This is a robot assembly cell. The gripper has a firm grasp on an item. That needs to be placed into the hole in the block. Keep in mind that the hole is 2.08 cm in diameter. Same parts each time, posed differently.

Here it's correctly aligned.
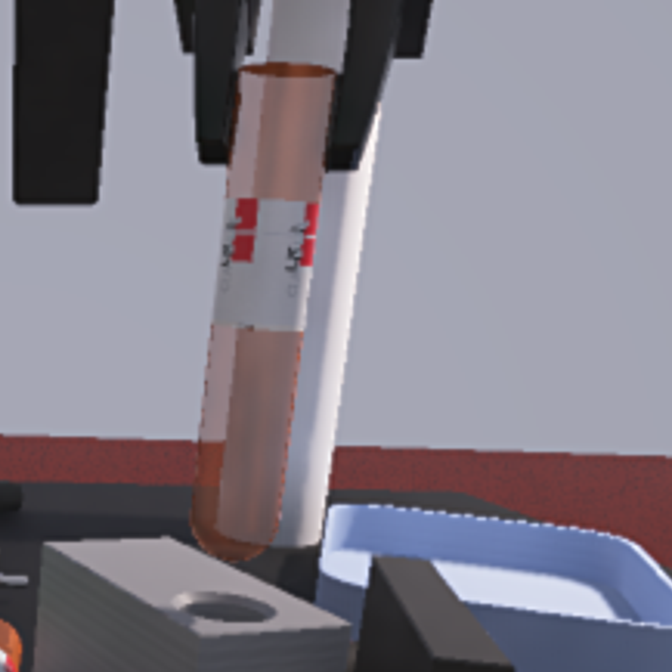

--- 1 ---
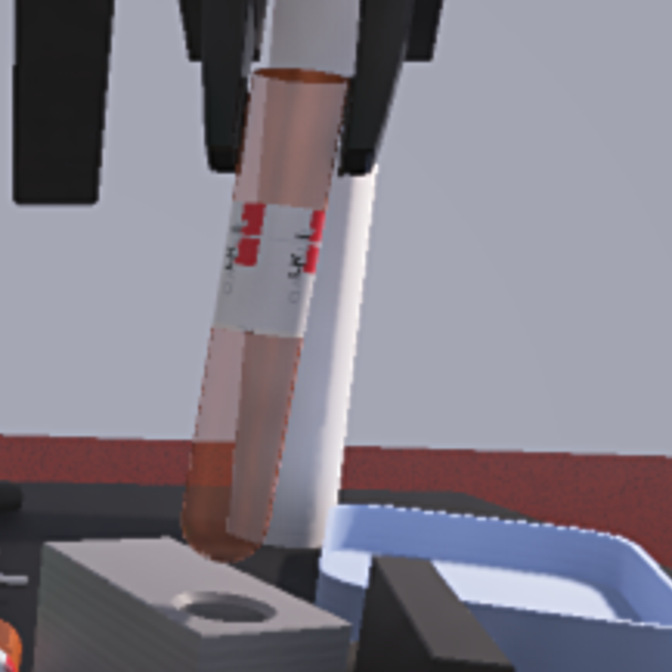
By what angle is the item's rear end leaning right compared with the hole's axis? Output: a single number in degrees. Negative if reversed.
3
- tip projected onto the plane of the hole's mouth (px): (212, 604)

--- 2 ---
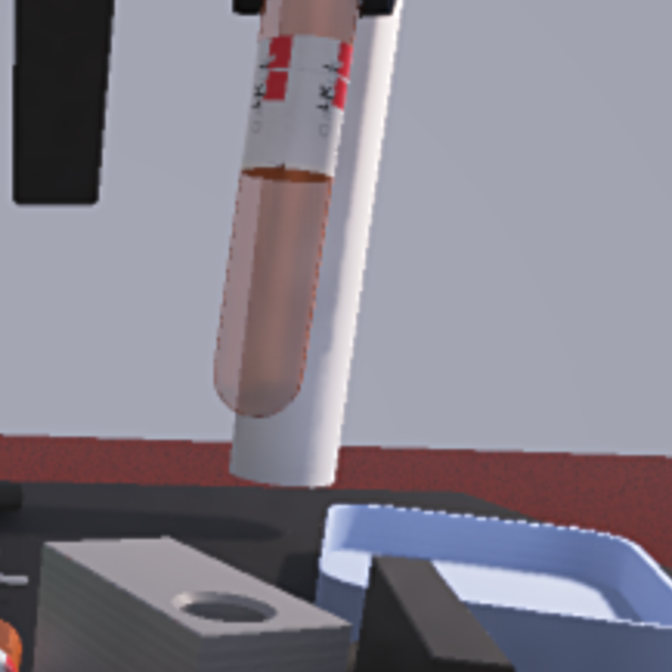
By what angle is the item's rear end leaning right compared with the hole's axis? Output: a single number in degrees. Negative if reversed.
1
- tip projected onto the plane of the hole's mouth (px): (229, 602)

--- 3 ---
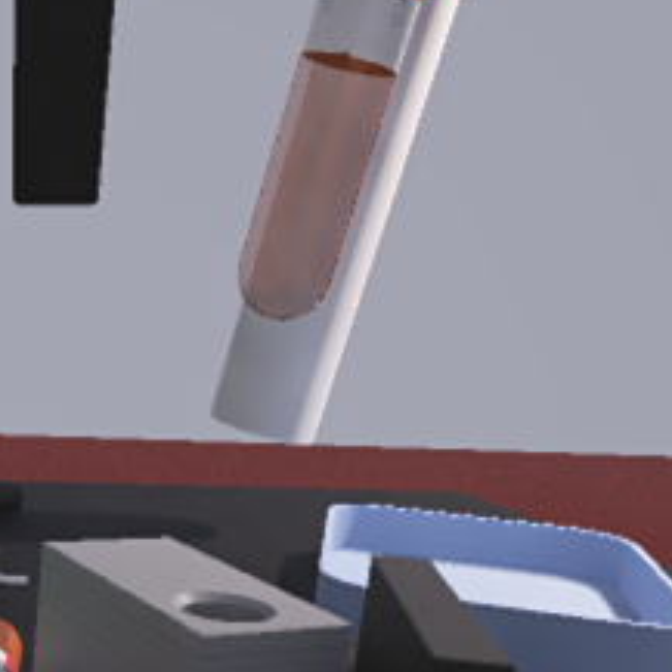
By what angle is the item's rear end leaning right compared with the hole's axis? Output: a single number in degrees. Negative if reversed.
10
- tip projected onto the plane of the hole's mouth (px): (235, 609)

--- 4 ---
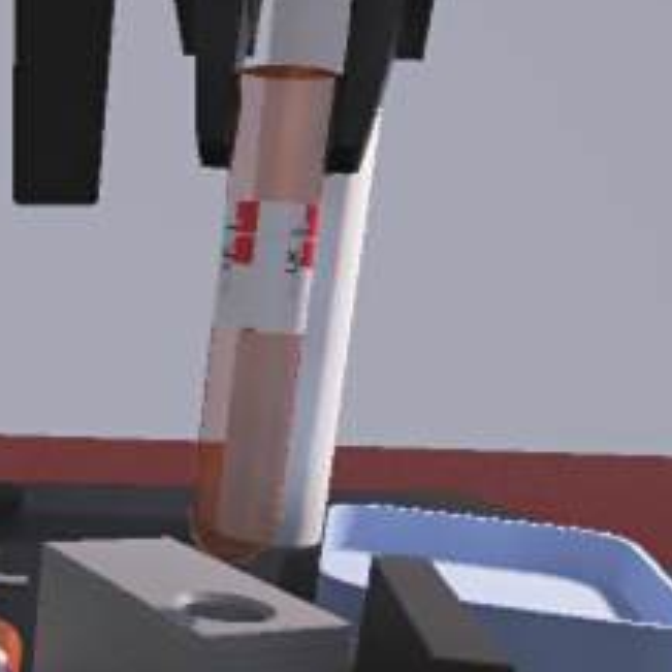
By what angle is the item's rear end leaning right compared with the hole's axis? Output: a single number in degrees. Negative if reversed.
0
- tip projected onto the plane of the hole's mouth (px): (223, 606)
